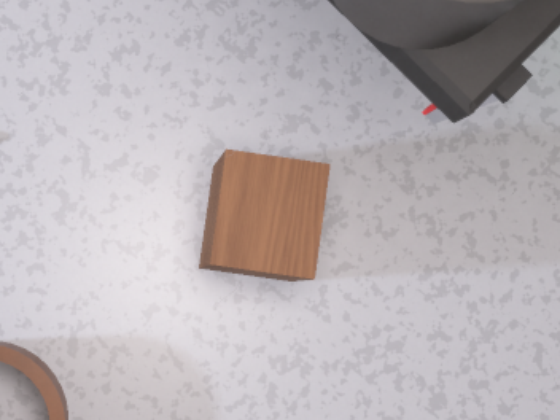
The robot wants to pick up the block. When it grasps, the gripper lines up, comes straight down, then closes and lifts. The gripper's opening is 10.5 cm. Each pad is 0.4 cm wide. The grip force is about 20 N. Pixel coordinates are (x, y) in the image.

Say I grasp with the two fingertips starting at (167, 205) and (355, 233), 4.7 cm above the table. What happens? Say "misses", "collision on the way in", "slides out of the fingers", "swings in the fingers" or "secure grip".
secure grip
